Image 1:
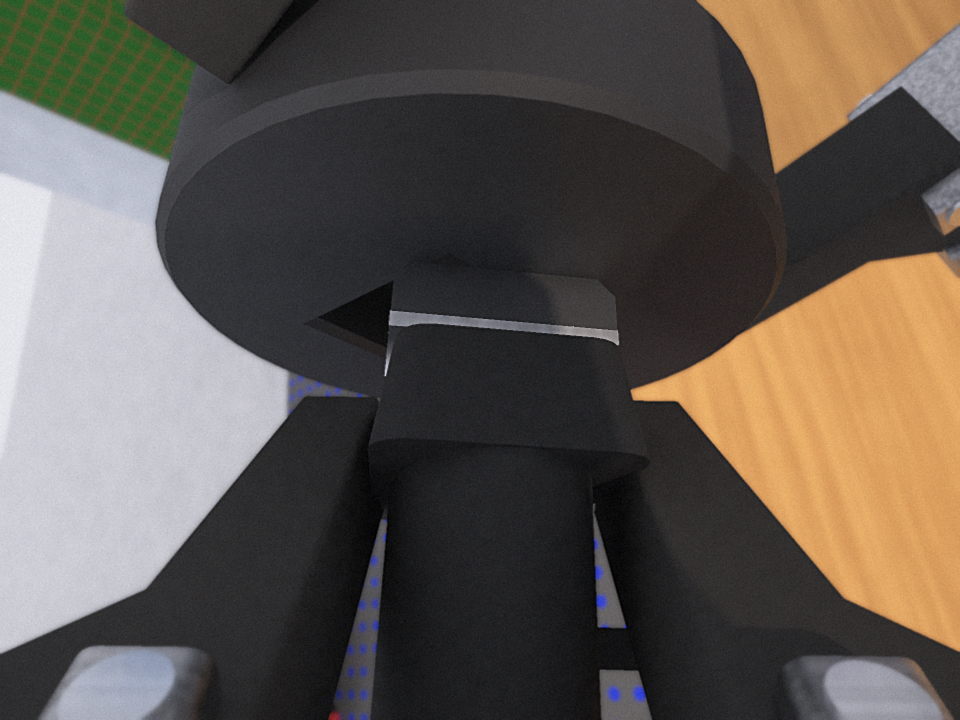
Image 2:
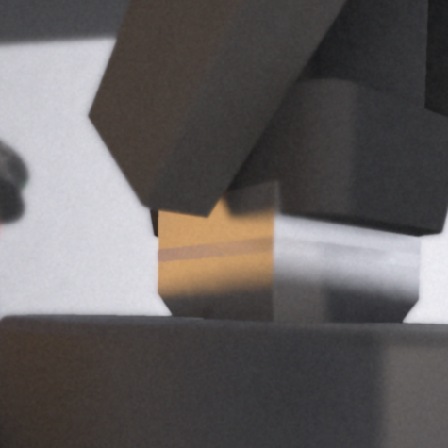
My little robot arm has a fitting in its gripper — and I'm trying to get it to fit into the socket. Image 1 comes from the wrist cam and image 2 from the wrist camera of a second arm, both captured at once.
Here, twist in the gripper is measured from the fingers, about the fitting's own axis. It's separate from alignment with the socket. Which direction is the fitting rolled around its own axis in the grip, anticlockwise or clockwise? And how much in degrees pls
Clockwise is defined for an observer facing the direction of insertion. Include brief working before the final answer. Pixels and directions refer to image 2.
Across its leading end, its midline runs from (217, 318) to (342, 320)
Square in the fingers, that would run from (224, 319) to (335, 320)
So it's rolled about 7° clockwise
Answer: Clockwise, 7°
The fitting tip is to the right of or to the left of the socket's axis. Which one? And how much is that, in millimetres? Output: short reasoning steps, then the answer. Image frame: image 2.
Leading end at (285, 319), socket at (283, 320)
Gap along the axis ≈ 0.1 mm
Pushed straight in, it lands at (285, 321)
Its miss has a component of 1.9 px to the right
Scale that way ≈ 8.39 px/mm
Offset = 1.9 / 8.39 = 0.2 mm
Answer: Right, 0.2 mm
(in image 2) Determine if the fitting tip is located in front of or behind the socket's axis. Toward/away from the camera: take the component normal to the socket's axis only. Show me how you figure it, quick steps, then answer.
Image 2: leading end at (285, 319), socket at (283, 320)
Image 1: leading end at (490, 314), socket at (447, 331)
Let g be the gap along the axis, d the offset away from image 2's camera, and s the offset to the right in image 2
s ≈ 0.2 mm
In image 2 it looks 0.0 mm out along the axis: 1.0 g + 0.01 d = 0.0
In image 1 it looks 4.7 mm across the axis (right is positive): -0.69 d - 0.72 s = 4.7
Solving: g = 0.1 mm, d = -7.0 mm
Answer: In front
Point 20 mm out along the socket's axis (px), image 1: (438, 501)
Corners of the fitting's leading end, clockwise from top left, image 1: (409, 261), (596, 279), (553, 355), (404, 342)
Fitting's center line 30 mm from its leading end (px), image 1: (483, 602)
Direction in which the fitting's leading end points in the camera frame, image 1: [0.03, -0.92, 0.40]
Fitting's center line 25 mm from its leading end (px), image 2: (291, 97)
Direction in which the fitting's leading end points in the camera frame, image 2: [-0.03, 1.00, 0.03]
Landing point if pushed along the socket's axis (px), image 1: (490, 313)
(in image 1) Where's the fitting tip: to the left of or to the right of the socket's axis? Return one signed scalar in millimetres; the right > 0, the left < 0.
4.9
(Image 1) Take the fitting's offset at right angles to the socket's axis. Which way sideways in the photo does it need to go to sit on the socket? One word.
left
